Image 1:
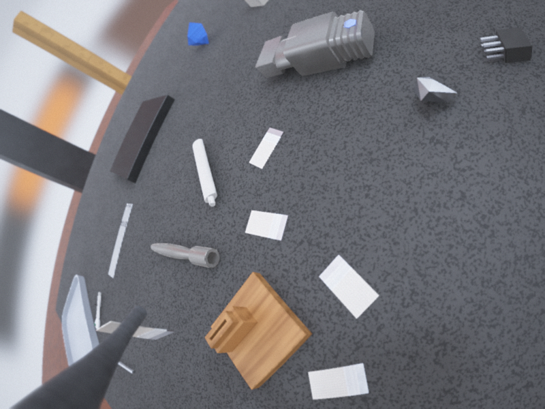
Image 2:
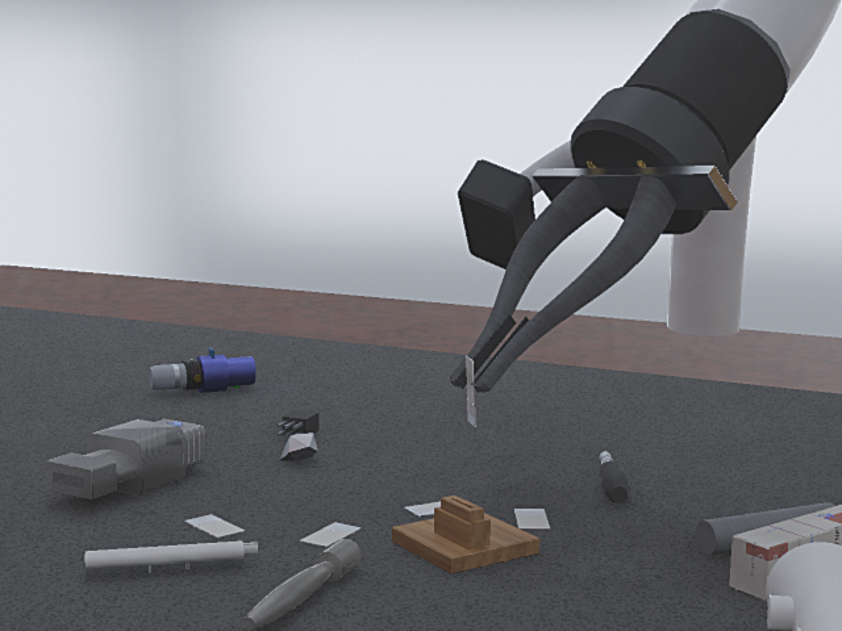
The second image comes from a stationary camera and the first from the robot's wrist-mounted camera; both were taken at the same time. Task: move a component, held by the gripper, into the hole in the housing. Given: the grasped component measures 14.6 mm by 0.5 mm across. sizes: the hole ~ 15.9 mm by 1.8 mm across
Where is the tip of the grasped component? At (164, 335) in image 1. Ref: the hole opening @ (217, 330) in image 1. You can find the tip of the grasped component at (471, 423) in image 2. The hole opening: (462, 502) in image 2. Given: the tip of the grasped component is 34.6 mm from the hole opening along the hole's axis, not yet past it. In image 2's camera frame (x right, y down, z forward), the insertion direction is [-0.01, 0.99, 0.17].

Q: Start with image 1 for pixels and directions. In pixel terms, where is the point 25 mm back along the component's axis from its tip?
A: (111, 327)
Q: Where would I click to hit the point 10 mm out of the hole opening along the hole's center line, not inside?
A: (202, 330)
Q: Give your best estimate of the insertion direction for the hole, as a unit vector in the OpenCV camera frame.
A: [0.59, 0.32, 0.74]
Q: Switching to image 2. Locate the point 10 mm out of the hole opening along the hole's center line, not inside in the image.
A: (462, 480)
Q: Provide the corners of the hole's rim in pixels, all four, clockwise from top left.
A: (450, 498), (453, 497), (474, 507), (471, 508)
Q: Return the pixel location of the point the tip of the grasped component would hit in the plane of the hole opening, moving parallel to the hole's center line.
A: (470, 500)
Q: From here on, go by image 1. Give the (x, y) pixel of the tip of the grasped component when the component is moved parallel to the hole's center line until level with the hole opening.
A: (222, 336)
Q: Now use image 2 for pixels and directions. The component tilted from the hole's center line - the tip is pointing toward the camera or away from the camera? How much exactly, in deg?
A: Toward, 2.2 degrees
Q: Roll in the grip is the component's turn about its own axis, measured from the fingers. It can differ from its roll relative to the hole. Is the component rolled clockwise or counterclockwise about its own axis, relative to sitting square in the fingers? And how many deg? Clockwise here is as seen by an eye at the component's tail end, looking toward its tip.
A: Clockwise, 23.9 degrees
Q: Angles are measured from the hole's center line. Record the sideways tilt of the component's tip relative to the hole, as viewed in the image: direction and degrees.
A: Right, 3.3°
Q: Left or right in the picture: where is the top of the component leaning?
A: Left
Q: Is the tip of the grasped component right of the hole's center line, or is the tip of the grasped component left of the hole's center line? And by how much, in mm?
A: Right, 3.4 mm
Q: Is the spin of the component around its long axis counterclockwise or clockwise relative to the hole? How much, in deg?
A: Clockwise, 23.9 degrees
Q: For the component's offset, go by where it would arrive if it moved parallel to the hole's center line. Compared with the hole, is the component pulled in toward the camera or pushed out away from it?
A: Pushed out
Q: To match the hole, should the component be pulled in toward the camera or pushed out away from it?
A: Pulled in
